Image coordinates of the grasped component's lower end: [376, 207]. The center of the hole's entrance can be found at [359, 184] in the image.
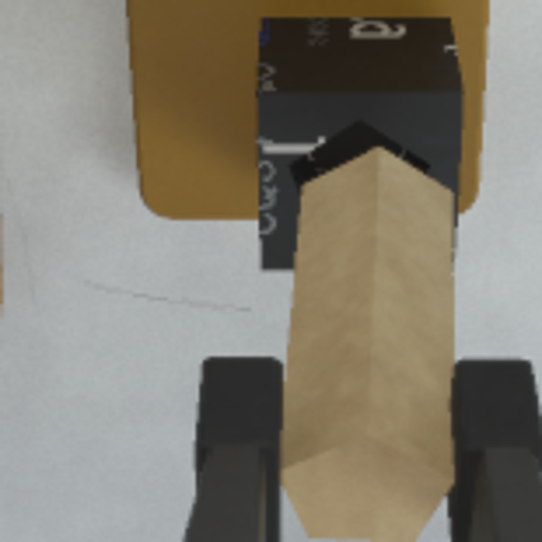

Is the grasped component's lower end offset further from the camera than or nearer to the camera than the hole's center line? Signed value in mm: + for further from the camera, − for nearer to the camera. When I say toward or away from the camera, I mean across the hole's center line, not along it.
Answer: -5.2
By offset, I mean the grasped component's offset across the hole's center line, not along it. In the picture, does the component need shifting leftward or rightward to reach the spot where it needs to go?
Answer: It needs shifting leftward.
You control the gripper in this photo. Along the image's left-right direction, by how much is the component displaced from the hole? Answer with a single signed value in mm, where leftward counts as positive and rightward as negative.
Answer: -2.1 mm
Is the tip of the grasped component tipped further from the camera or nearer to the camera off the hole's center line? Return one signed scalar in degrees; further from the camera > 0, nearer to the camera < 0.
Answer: -8
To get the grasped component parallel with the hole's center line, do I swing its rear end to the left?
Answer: no
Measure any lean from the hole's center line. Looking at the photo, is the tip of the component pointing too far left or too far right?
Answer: It's pointing too far right.
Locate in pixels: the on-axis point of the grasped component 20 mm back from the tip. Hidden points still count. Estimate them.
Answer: [371, 323]
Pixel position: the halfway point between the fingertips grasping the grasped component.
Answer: [365, 416]
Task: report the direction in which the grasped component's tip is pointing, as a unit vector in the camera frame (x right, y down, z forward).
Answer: [0.09, -0.68, 0.73]
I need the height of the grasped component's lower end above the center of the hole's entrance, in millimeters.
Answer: 14.0
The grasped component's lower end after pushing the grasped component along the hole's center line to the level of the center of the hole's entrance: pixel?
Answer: [372, 149]
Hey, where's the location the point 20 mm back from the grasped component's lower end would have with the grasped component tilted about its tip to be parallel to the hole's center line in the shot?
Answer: [382, 303]
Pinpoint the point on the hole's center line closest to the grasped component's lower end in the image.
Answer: [361, 243]
